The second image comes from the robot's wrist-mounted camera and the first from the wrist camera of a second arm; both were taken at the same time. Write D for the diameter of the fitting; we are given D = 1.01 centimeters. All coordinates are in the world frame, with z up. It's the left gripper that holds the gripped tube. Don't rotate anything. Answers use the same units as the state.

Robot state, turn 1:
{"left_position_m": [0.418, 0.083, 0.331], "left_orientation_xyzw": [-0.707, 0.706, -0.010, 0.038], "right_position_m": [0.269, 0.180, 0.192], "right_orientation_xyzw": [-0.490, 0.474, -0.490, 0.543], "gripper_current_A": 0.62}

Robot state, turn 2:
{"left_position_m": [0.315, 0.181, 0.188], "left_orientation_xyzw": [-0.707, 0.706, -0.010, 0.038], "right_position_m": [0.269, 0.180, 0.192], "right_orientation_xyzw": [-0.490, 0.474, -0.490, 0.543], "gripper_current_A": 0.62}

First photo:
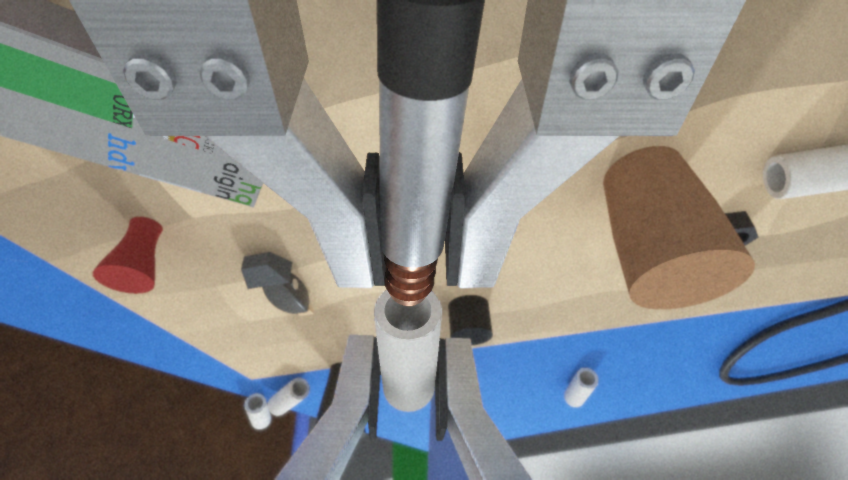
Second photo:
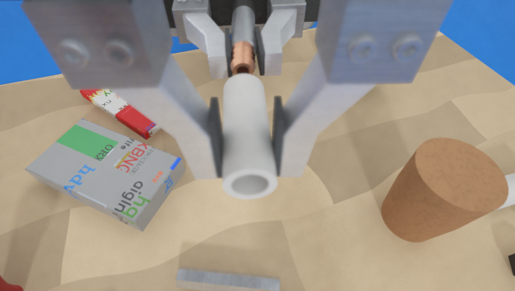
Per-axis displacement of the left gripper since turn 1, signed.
[-0.103, 0.098, -0.143]
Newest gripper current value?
0.62 A
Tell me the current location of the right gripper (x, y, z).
[0.269, 0.180, 0.192]
